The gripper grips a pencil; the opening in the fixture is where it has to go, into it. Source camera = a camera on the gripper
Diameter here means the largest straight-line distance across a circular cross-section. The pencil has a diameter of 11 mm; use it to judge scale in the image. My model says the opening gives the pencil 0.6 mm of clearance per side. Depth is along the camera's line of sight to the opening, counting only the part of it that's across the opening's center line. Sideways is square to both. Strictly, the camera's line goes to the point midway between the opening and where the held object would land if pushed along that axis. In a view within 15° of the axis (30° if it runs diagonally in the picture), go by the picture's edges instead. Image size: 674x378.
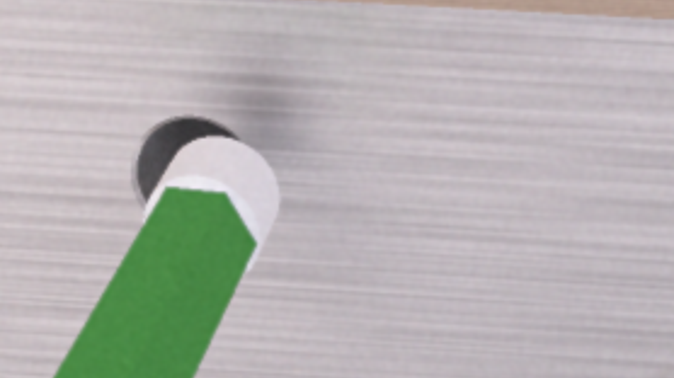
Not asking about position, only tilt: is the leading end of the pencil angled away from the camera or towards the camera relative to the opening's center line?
towards
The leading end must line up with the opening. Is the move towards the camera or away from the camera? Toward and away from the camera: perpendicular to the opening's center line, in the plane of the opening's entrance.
away
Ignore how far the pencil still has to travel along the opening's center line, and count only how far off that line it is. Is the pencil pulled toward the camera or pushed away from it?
pulled
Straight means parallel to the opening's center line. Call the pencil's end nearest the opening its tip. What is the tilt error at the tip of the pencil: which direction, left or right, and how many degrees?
Right, 4°
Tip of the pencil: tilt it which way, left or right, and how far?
4° to the left
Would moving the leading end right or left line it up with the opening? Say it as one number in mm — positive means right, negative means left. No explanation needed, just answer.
-3.1
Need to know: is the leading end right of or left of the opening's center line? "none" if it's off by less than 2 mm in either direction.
right
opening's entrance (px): (194, 179)
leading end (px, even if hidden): (225, 187)
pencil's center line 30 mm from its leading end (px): (136, 353)
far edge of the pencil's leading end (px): (210, 225)
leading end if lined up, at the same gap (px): (175, 224)
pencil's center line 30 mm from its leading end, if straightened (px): (169, 336)
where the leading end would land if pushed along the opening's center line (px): (242, 143)
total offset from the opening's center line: 6.5 mm
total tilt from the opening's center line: 6 deg
